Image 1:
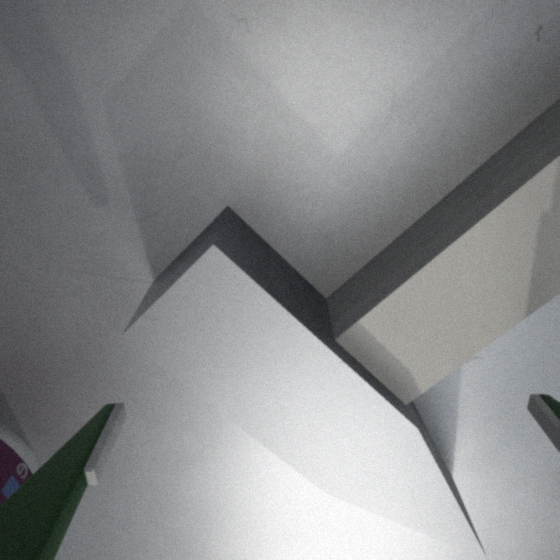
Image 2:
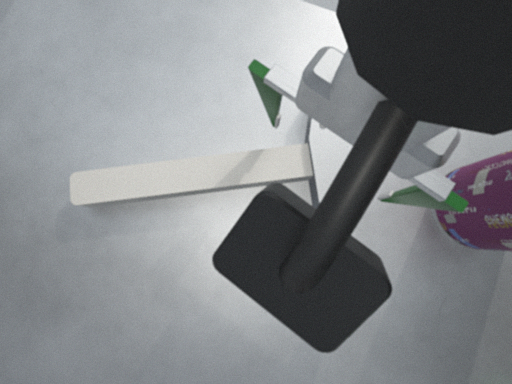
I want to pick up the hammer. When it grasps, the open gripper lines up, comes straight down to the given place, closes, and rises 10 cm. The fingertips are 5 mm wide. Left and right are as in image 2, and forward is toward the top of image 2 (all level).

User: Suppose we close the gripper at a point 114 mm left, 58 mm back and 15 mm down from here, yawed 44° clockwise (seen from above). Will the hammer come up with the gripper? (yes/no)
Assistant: no
